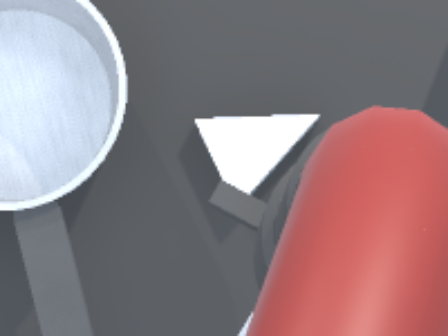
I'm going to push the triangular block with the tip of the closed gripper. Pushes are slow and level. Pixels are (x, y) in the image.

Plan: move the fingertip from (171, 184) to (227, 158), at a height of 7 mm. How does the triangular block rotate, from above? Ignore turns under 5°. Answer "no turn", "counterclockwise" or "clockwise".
no turn
